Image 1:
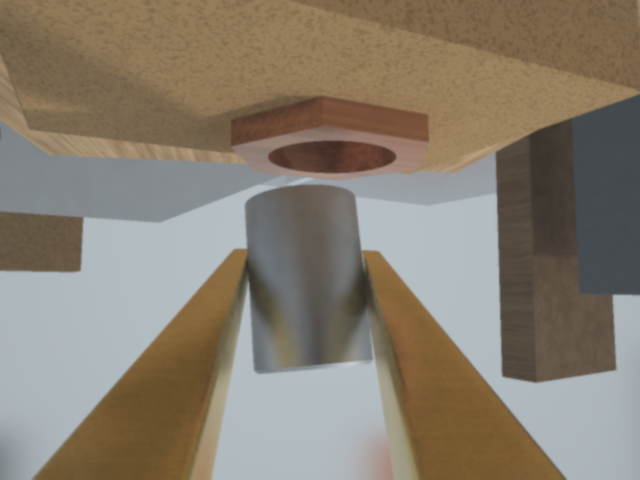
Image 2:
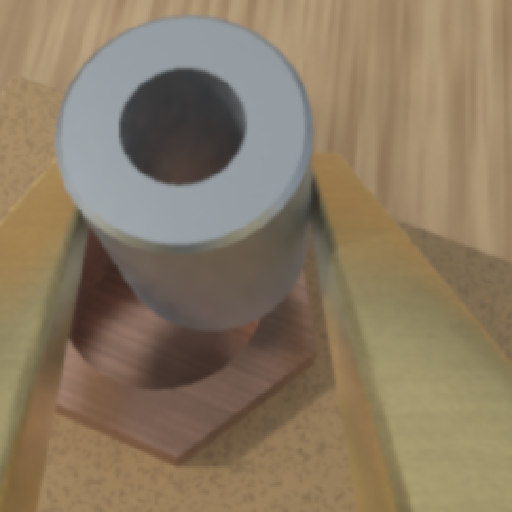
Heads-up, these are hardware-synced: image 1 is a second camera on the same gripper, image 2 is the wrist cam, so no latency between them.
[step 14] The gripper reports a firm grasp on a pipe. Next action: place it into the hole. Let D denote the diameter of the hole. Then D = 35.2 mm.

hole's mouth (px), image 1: (332, 158)
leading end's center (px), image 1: (300, 203)
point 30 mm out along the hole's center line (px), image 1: (331, 267)
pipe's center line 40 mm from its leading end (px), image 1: (312, 348)
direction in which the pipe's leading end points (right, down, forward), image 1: [-0.09, -0.97, 0.23]
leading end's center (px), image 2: (212, 235)
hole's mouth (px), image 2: (161, 286)
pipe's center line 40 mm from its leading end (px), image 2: (186, 141)
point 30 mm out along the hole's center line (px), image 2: (153, 207)
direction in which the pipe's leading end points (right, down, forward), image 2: [0.07, 0.39, 0.92]
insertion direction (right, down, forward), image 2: [-0.02, 0.52, 0.86]
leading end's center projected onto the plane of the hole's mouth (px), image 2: (212, 264)
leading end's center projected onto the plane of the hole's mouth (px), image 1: (300, 162)
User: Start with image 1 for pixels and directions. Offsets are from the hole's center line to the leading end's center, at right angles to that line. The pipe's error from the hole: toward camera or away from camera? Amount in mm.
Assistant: Away from camera, 4 mm.
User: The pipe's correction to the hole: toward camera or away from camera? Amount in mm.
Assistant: Toward camera, 4 mm.
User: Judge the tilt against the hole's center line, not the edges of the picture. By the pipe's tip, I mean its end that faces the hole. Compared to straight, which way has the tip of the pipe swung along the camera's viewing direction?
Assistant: Away from the camera
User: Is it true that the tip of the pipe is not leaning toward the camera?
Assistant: Yes
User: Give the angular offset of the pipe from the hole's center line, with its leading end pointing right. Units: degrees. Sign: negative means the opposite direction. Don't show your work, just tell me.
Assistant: -5
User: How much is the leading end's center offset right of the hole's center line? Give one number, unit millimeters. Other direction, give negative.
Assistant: -9
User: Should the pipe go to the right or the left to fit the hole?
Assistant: It should go to the right.
